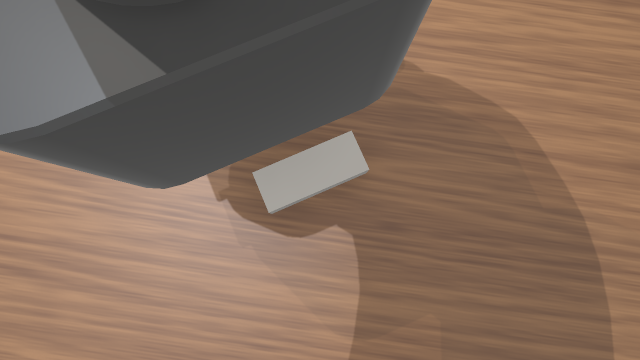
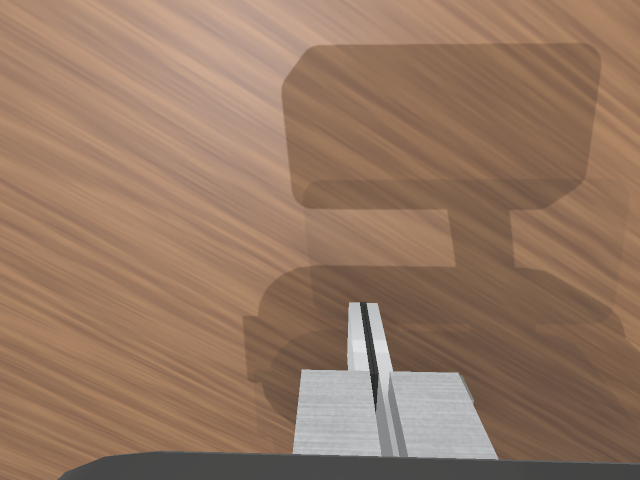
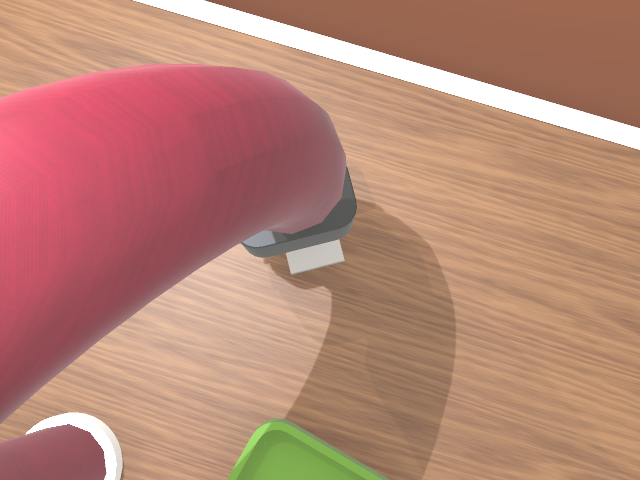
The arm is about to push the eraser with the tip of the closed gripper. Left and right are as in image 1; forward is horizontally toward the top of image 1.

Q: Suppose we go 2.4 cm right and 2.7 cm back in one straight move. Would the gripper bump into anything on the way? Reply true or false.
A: true
